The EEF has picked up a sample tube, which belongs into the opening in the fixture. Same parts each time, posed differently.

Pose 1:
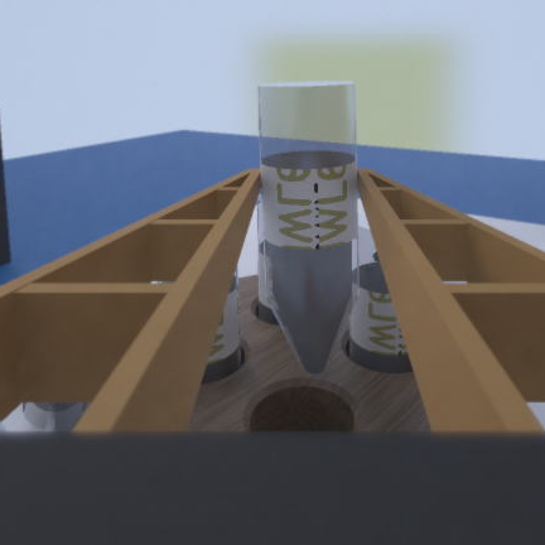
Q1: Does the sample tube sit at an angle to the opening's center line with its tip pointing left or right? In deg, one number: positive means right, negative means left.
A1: 1.2
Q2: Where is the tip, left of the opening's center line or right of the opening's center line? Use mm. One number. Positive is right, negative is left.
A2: 4.0
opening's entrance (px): [302, 413]
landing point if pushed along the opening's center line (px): [315, 404]

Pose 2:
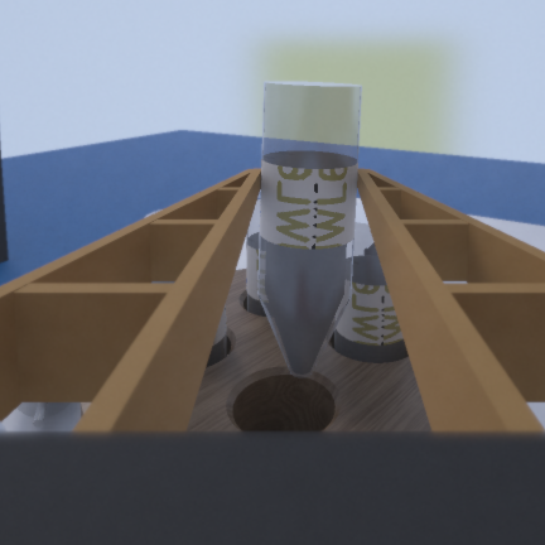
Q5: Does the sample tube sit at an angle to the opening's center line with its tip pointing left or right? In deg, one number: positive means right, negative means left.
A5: -2.3
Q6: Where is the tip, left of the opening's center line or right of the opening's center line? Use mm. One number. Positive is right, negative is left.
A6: 5.3
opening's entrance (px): [284, 400]
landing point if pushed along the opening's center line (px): [301, 400]

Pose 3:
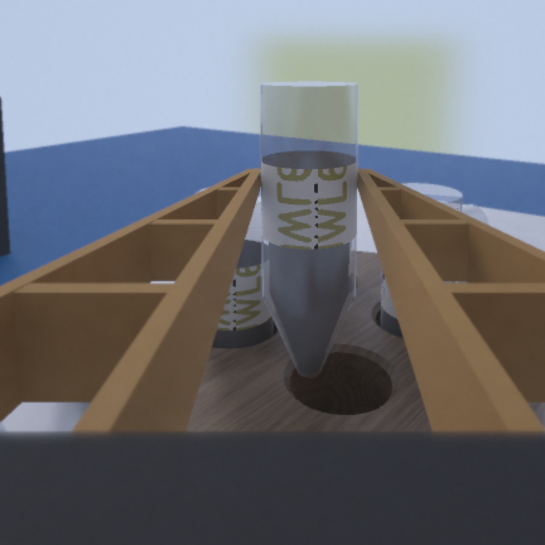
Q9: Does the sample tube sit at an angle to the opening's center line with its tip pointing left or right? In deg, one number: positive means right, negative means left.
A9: 0.7
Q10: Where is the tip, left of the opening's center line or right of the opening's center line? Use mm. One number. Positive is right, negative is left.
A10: -9.8
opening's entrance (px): [340, 375]
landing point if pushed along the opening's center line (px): [309, 375]

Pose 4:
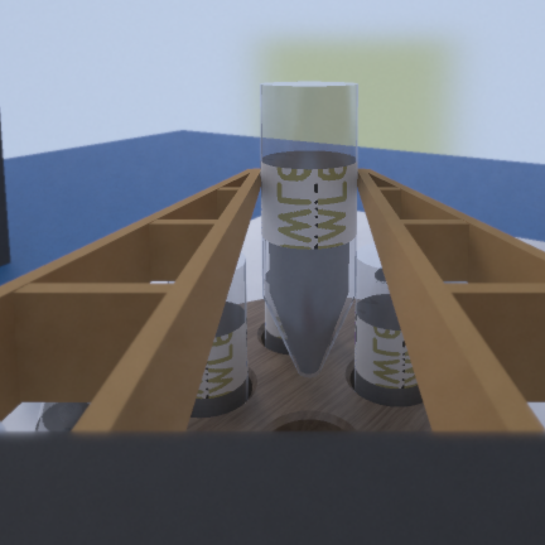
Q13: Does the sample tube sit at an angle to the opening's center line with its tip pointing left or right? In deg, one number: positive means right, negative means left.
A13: 0.0
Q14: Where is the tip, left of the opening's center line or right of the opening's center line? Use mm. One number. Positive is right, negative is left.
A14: 0.0
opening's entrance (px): [309, 448]
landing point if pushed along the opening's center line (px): [309, 448]

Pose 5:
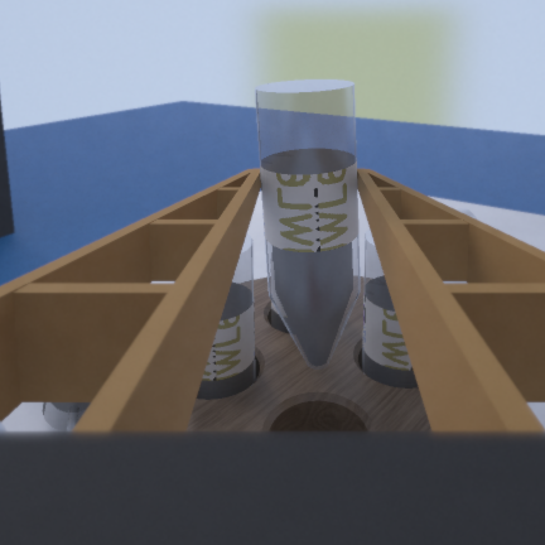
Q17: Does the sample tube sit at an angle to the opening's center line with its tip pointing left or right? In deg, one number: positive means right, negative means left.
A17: 2.7
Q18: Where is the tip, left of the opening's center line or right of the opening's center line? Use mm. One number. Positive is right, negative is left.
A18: -0.3
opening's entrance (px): [318, 431]
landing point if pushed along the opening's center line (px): [317, 417]

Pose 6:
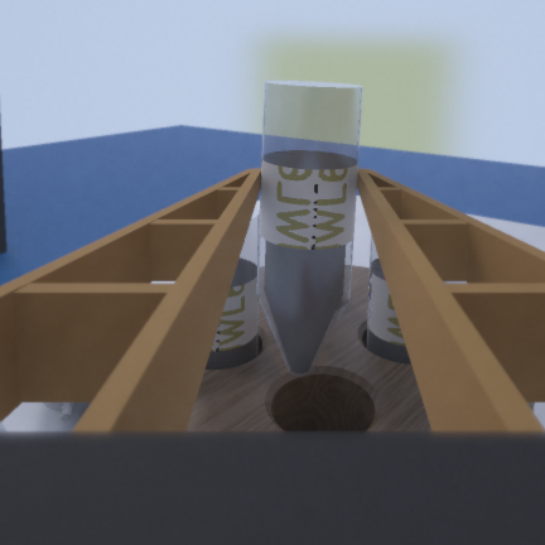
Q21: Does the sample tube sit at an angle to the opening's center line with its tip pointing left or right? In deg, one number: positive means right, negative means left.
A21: -1.5
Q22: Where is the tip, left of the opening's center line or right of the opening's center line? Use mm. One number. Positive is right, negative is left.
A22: -7.5
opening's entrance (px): [323, 400]
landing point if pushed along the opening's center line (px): [299, 394]
